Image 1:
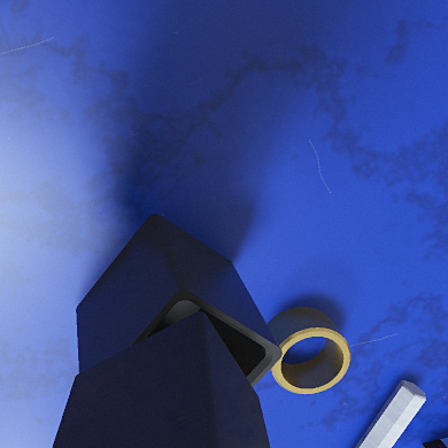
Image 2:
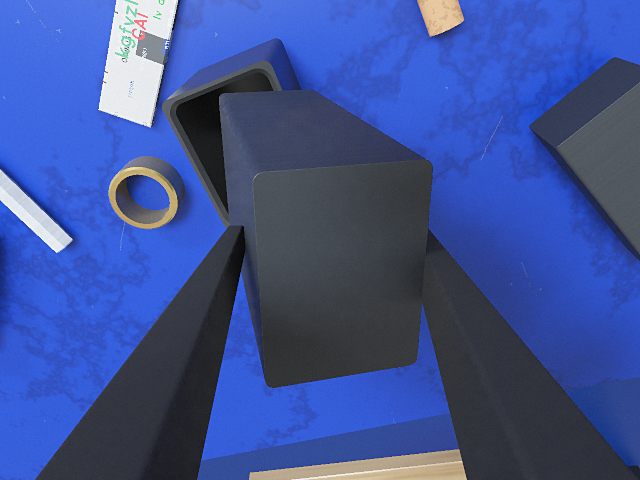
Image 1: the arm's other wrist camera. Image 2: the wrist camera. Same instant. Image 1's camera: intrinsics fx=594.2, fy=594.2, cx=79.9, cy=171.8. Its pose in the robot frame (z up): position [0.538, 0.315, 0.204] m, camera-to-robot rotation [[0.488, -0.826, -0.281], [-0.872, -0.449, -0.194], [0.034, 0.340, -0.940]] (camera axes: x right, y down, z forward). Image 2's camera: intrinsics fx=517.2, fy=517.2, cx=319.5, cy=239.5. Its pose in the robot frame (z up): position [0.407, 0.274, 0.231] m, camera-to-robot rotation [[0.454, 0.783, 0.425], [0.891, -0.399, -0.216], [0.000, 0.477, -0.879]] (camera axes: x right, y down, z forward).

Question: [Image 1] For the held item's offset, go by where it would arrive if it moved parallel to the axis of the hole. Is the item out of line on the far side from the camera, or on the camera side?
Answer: On the camera side, 9 mm.

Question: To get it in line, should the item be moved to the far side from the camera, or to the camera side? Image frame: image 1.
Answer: To the far side from the camera, 9 mm.

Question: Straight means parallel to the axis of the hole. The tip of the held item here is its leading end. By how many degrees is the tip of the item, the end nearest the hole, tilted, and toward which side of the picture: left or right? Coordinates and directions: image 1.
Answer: 9° to the right

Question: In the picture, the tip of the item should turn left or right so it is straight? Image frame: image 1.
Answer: left

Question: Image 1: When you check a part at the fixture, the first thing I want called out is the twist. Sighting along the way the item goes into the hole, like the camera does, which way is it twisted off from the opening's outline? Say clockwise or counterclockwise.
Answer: clockwise

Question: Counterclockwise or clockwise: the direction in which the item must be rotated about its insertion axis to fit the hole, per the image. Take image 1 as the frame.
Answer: counterclockwise

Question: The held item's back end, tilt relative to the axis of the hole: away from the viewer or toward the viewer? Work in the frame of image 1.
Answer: toward

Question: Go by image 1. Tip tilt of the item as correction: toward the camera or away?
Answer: As correction, the tip should be tilted 12° toward the camera.
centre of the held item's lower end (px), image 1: (164, 388)
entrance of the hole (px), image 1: (180, 381)
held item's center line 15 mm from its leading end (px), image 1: (163, 420)
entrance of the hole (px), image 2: (246, 152)
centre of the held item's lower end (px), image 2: (271, 158)
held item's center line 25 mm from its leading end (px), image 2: (284, 179)
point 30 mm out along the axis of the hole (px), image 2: (234, 184)
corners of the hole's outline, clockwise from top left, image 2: (170, 108), (264, 70), (316, 192), (231, 222)
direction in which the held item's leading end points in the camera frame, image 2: [-0.23, -0.39, 0.89]
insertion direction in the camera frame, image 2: [0.00, -0.48, 0.88]
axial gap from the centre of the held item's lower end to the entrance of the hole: 12 mm
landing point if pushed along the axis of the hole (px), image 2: (274, 146)
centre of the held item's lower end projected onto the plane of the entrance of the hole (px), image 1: (158, 362)
